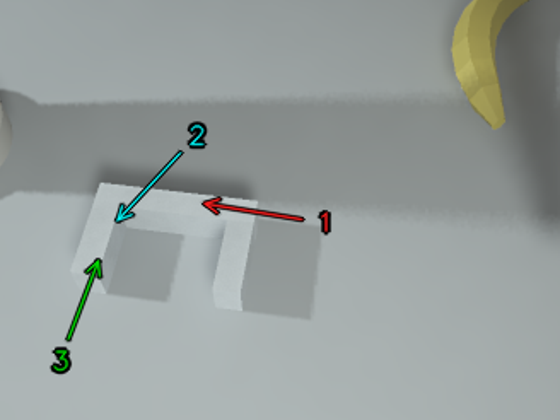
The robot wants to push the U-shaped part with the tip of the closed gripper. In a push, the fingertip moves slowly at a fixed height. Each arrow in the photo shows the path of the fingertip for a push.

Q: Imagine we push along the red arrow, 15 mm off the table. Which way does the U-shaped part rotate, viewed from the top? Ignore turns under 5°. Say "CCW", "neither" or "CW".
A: CCW
